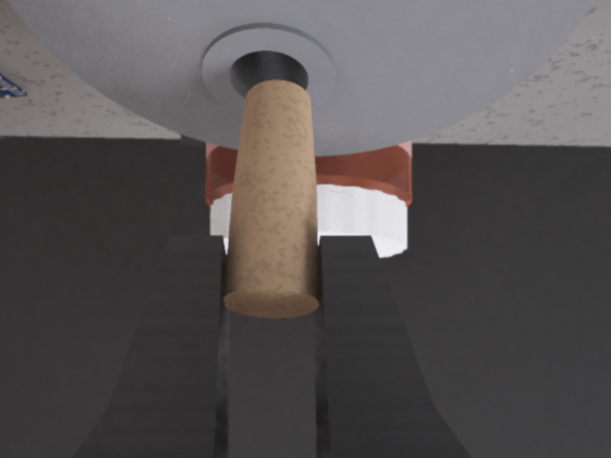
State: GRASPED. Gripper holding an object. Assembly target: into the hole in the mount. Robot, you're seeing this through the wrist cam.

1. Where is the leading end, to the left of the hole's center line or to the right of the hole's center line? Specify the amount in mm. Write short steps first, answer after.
Leading end at (278, 102), hole at (268, 79)
Gap along the axis ≈ 6.5 mm
Pushed straight in, it lands at (280, 68)
Its miss has a component of 10.4 px to the right
Scale that way ≈ 6.02 px/mm
Offset = 10.4 / 6.02 = 1.7 mm
Answer: 1.7 mm right
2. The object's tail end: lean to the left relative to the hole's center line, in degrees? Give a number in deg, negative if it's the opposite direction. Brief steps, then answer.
Leading end at (278, 102)
30 mm back along its center line: (271, 275)
If it were straight, that would be at (268, 276)
The difference has a component of 3.4 px to the right
At about 6.91 px/mm, that's 3.4 / 6.91 = 0.5 mm
Its tail end leans asin(0.5 / 30) = 1° that way, so its leading end points to the left
Answer: -1
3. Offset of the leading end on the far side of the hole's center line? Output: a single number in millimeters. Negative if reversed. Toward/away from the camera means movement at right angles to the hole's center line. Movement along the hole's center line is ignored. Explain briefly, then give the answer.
Leading end at (278, 102), hole at (268, 79)
Gap along the axis ≈ 6.5 mm
Pushed straight in, it lands at (280, 68)
Its miss has a component of 11.8 px nearer to the camera
Scale that way ≈ 4.14 px/mm
Offset = 11.8 / 4.14 = 2.9 mm
Answer: -2.9
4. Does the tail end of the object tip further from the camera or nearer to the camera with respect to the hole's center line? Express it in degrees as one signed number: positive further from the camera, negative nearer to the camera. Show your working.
If it were straight, the object would be seen about 53° from end-on
It's seen about 52° from end-on
Its tail end leans 53 - 52 = 1° nearer to the camera, so its leading end points further from the camera
Answer: -1
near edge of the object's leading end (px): (279, 80)
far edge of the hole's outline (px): (267, 104)
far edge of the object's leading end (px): (276, 122)
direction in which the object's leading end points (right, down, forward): [0.02, -0.95, 0.31]
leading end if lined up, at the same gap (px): (266, 112)
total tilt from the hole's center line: 1 degree
